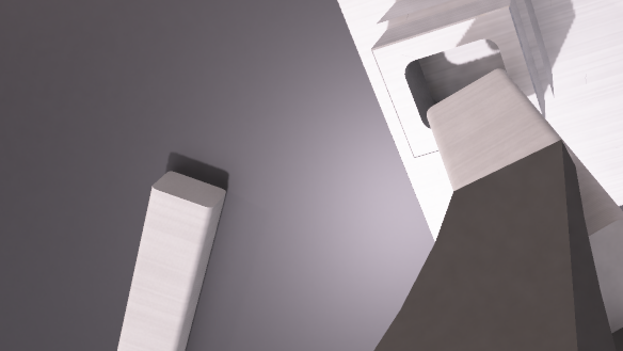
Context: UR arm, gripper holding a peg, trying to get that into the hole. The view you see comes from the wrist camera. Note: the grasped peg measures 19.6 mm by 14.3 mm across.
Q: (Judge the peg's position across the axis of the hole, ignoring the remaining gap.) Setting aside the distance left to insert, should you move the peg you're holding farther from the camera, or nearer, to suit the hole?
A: Nearer

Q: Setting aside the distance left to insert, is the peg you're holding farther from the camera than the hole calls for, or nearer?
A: Farther

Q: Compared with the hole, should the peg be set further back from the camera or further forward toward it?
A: Further forward

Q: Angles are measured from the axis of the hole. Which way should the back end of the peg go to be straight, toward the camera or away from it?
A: Away from the camera, by 5.2°.

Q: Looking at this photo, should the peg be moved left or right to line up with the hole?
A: It should be moved left.

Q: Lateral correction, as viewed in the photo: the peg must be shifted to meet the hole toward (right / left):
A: Left

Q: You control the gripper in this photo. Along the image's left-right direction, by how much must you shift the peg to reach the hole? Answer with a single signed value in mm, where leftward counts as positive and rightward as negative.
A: +6 mm

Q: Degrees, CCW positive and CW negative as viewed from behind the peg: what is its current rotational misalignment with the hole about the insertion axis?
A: 10.2°

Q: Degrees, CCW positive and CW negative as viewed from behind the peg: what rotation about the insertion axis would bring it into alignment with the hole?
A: -10.2°

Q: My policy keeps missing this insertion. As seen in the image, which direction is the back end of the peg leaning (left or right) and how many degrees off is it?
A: Right, 12.2 degrees

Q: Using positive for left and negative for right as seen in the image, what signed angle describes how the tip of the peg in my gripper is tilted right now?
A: 12.2°
